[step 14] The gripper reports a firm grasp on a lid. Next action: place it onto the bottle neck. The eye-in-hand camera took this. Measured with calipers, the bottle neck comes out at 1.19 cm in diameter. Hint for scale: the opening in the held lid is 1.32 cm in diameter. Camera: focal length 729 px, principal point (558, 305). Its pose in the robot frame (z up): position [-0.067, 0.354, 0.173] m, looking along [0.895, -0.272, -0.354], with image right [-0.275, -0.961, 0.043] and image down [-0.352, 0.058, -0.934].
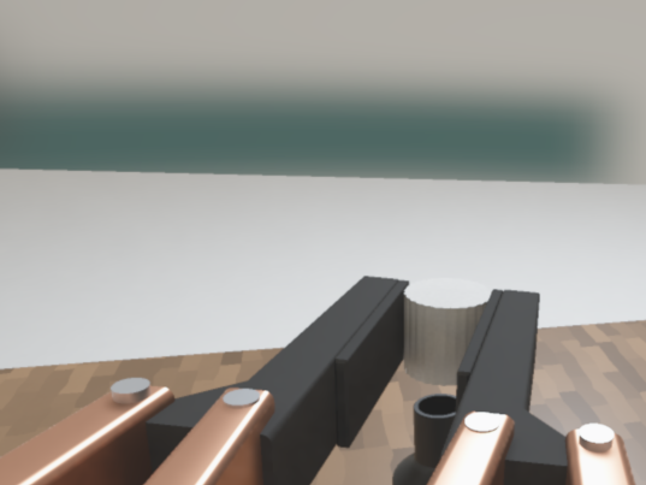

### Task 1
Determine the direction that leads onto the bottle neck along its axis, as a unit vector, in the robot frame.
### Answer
[0.00, 0.00, -1.00]
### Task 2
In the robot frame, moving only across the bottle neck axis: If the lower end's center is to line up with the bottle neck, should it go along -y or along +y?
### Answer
+y
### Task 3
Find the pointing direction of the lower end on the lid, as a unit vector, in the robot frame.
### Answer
[0.01, 0.04, -1.00]
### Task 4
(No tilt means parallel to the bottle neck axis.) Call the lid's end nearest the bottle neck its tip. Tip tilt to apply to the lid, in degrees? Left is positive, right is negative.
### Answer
-2°
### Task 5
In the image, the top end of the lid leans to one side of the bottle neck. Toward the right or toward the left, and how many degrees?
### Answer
Toward the right, 2°
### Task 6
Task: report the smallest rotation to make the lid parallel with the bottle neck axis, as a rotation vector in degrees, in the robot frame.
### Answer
[-2, 1, 0]
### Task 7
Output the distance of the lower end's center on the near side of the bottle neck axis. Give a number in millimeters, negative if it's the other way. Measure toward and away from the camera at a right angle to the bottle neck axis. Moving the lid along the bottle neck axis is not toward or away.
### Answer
4.3
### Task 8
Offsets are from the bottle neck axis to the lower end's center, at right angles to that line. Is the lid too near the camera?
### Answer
Yes
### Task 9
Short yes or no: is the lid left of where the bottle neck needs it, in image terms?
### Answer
No
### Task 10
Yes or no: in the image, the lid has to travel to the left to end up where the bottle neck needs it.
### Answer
Yes
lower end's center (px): (446, 366)
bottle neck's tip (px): (439, 405)
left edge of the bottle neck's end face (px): (412, 406)
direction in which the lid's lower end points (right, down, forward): [-0.08, 0.93, 0.36]
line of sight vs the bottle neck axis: 61°
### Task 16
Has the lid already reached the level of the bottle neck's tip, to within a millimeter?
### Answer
no
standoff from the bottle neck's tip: 11.7 mm
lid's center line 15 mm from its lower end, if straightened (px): (445, 301)
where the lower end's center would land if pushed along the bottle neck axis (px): (446, 414)
